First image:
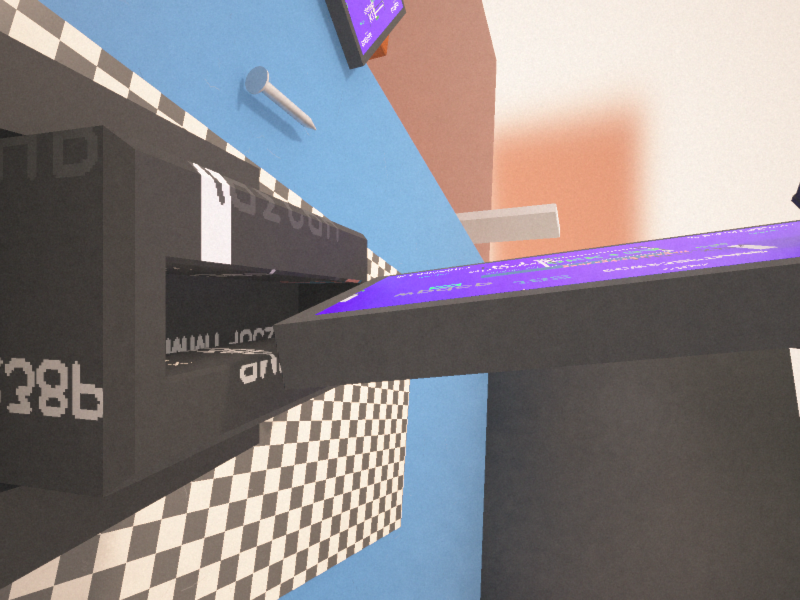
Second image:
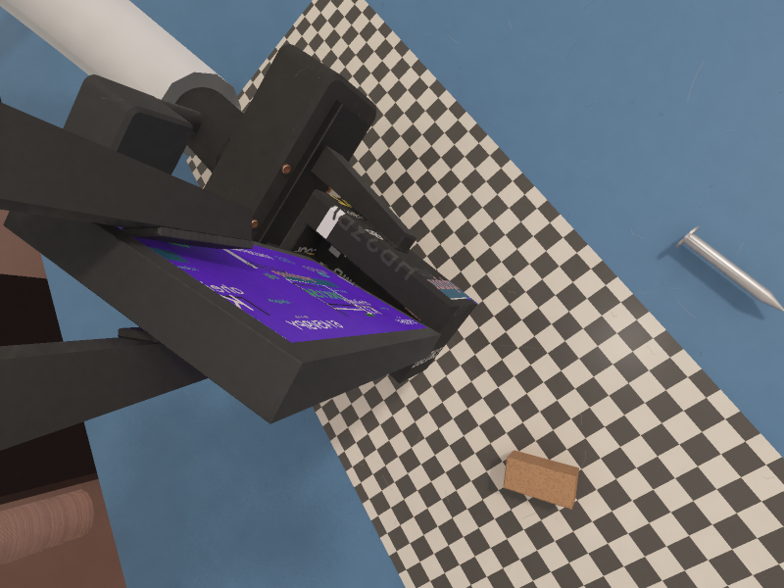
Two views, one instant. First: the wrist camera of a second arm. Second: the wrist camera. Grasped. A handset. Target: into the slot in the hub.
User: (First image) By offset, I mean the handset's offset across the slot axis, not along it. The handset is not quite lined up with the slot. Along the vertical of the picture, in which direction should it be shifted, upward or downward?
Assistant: Upward
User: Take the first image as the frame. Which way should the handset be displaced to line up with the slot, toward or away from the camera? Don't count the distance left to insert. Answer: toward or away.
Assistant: toward
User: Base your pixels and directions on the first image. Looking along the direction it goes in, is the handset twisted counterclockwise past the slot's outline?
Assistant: Yes.
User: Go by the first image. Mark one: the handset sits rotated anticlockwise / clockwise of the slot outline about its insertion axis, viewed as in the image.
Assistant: anticlockwise
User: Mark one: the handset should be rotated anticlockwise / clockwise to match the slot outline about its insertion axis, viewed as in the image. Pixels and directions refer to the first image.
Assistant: clockwise
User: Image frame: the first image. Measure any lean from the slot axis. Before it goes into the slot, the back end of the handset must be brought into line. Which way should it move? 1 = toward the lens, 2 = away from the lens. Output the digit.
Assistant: 1
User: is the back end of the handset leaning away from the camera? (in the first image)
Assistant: yes
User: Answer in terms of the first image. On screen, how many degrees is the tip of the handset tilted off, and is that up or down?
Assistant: 7°, down
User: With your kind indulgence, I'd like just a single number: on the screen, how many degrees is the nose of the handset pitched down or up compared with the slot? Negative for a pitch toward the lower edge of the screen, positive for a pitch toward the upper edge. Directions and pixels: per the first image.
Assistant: -7°
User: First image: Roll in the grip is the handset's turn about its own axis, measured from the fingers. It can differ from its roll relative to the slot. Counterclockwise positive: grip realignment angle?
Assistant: +26°
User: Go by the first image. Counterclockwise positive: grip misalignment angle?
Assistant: -26°
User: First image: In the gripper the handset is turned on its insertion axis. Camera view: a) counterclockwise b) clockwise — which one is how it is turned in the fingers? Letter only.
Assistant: b
